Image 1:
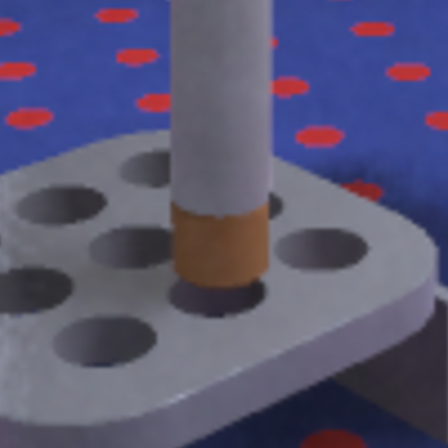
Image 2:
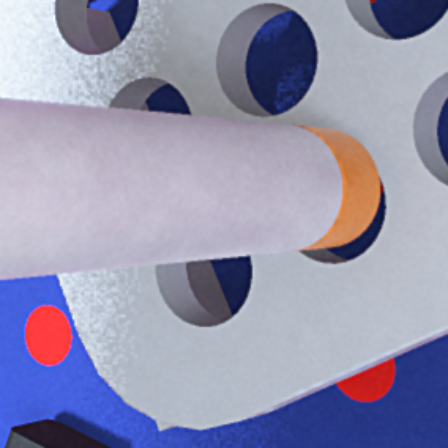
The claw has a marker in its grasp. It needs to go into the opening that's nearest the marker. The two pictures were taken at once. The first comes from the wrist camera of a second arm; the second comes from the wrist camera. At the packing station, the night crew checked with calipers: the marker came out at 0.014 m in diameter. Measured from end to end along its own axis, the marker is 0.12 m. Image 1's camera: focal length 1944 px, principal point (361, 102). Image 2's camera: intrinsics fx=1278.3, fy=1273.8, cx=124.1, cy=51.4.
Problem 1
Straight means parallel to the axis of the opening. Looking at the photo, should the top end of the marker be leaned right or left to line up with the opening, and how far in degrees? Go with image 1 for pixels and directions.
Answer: Left, 2.3°

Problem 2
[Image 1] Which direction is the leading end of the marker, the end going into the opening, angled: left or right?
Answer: left

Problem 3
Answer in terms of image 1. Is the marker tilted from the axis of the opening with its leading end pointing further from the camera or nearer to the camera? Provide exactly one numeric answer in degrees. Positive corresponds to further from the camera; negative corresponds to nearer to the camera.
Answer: -0.2

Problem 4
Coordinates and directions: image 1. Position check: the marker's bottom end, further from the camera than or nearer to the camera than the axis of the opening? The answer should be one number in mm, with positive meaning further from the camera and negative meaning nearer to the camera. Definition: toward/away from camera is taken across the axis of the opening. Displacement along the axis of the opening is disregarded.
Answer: 2

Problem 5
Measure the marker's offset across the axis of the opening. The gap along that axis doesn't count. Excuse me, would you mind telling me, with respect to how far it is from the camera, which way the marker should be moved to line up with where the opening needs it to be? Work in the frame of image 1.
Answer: Nearer the camera
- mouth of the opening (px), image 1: (217, 292)
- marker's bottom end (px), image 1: (220, 269)
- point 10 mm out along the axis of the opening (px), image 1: (214, 230)
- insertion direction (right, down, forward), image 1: [0.01, 0.92, 0.39]
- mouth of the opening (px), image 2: (329, 203)
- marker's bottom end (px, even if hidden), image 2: (327, 187)
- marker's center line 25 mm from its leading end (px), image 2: (228, 187)
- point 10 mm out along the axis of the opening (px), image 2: (291, 203)
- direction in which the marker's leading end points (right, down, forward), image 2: [0.54, 0.09, 0.84]
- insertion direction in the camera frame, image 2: [0.57, 0.09, 0.82]
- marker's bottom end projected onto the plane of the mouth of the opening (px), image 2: (337, 187)
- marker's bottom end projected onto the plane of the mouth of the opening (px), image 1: (221, 285)
